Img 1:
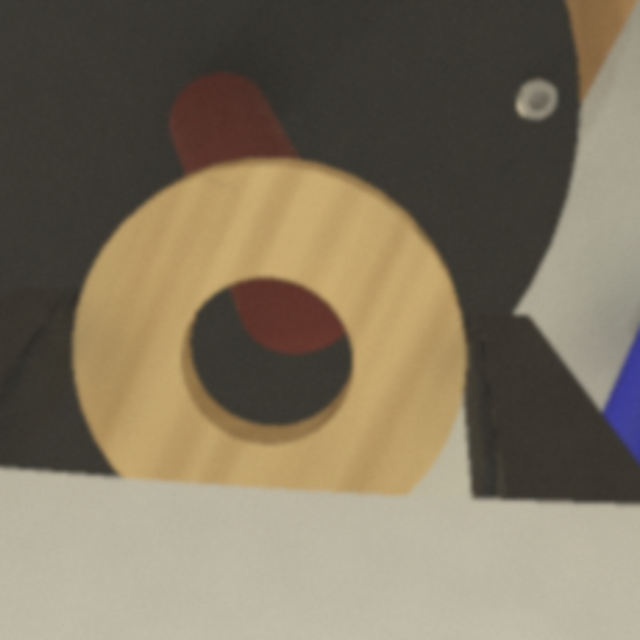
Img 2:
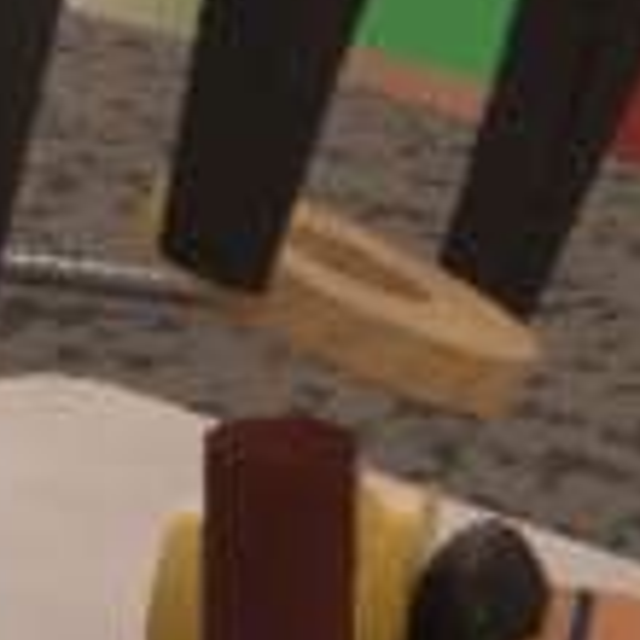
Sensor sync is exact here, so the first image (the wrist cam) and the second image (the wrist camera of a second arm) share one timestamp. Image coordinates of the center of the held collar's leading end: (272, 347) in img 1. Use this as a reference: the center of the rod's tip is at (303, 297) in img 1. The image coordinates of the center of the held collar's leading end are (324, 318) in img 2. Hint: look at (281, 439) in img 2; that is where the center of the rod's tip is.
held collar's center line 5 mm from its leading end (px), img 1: (267, 360)
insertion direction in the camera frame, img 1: [-0.29, -0.45, 0.85]
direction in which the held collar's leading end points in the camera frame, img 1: [0.00, -0.18, 0.98]
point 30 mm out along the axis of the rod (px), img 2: (287, 111)
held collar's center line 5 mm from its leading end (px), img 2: (347, 268)
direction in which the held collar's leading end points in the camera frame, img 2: [-0.42, 0.90, 0.09]
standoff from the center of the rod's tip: 10 mm
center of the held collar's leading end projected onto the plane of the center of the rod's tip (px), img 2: (322, 425)
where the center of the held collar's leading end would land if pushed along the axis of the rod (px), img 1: (252, 298)
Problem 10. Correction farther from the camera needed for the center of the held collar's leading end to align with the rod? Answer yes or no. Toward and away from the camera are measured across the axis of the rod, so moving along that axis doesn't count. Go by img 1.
yes
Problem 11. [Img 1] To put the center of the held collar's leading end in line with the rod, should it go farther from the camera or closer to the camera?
farther
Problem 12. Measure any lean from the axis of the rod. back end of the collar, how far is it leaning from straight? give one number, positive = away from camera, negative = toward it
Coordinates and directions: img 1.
-22°
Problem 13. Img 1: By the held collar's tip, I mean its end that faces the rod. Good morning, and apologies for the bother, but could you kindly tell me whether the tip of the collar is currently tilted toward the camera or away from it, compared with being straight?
Away
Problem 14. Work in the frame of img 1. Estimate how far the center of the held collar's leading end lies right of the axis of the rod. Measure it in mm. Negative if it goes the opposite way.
-5
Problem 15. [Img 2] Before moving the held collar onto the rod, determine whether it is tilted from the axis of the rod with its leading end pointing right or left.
left
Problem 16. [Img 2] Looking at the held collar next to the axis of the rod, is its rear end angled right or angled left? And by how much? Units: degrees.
right, 24°
